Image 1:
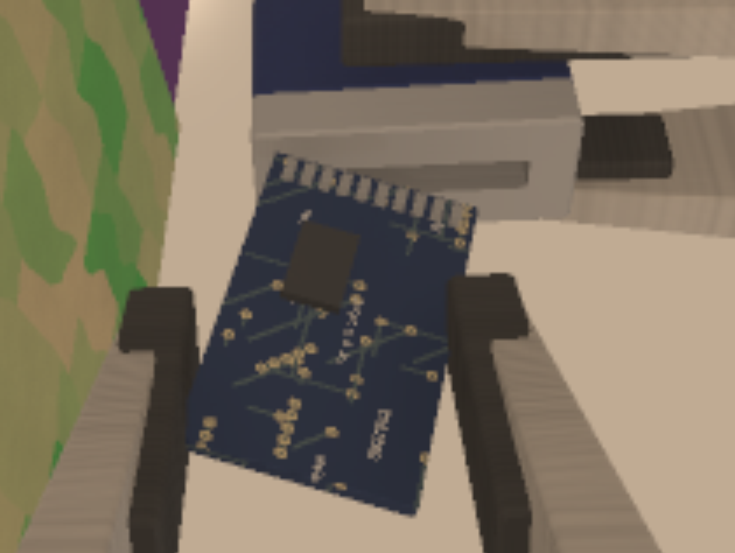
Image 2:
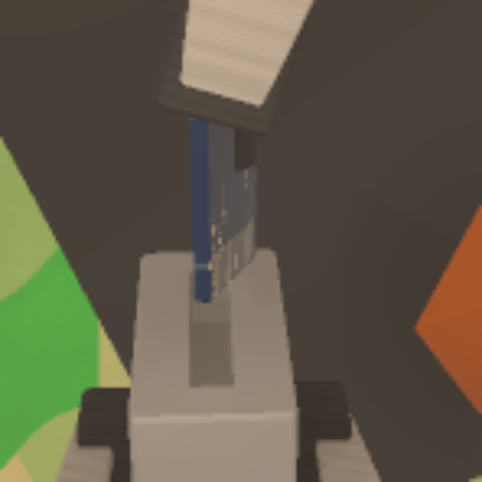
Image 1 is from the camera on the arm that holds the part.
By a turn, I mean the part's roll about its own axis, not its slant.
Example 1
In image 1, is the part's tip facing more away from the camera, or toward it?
Away
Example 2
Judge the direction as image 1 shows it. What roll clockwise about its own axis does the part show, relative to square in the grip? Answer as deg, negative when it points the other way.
12
